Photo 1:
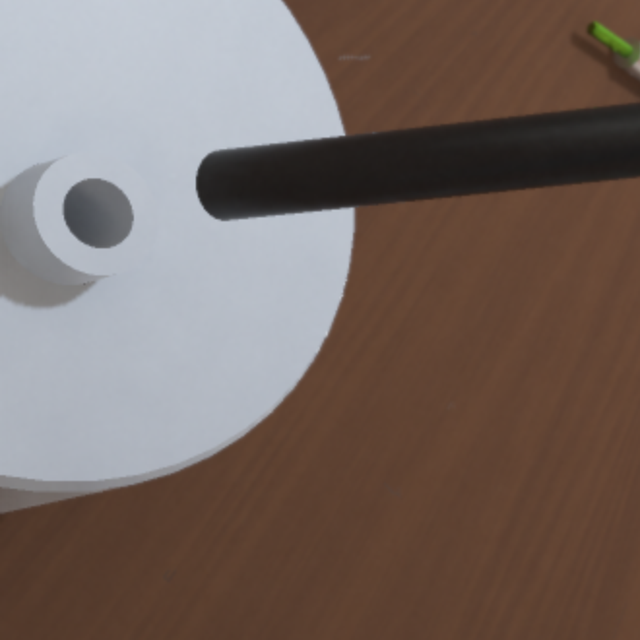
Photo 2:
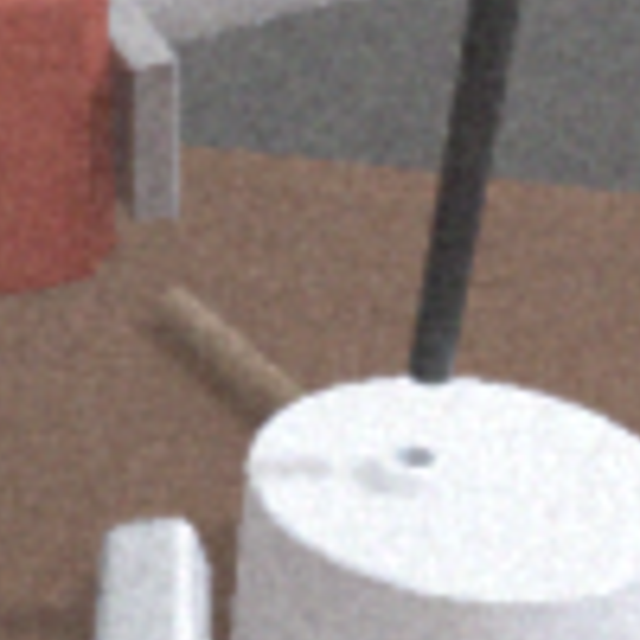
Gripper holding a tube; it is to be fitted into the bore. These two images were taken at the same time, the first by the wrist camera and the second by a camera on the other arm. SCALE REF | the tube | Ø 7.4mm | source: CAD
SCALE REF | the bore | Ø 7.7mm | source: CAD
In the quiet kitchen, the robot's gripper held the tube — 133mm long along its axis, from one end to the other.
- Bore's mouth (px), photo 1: (99, 213)
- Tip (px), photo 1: (223, 185)
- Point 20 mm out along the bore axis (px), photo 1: (249, 169)
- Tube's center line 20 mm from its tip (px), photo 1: (401, 165)
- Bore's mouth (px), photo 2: (414, 456)
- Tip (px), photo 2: (429, 374)
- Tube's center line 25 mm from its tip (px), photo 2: (453, 239)
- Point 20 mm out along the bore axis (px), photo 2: (431, 346)
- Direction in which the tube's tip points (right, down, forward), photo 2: [-0.05, 0.67, 0.74]
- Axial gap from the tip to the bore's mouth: 15.6 mm
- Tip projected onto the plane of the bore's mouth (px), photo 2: (416, 459)
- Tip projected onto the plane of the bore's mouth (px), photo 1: (108, 218)
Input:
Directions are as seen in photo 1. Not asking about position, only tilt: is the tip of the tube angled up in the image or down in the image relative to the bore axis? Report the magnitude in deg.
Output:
9 deg up
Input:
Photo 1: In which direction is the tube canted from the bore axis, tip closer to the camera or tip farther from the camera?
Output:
Closer
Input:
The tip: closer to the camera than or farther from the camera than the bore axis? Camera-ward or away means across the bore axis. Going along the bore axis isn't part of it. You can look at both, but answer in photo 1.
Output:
Farther
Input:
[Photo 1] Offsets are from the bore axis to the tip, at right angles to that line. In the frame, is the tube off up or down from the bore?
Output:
down
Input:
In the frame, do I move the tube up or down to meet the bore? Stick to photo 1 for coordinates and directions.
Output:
up
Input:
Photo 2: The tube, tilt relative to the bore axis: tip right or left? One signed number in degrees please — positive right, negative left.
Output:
-1
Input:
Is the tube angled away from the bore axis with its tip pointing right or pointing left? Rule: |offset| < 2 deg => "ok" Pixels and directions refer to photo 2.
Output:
ok
